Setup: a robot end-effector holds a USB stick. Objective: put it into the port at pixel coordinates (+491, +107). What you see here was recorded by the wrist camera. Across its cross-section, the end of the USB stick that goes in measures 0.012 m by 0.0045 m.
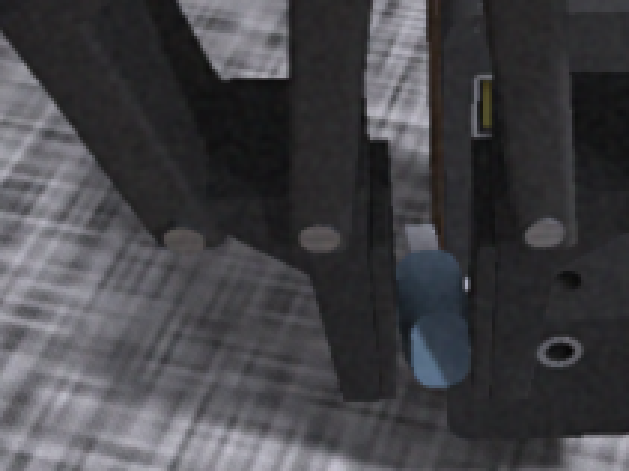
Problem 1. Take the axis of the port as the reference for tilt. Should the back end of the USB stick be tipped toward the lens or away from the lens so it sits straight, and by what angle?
Away from the lens, 20°
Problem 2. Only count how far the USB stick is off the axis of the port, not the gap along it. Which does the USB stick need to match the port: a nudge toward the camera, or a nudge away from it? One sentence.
It needs a nudge away from the camera.
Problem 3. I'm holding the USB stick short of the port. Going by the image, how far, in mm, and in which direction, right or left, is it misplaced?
13 mm, left
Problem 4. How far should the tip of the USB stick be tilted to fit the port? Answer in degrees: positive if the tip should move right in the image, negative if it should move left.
+6°
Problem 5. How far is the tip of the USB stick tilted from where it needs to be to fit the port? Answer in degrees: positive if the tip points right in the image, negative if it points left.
-6°
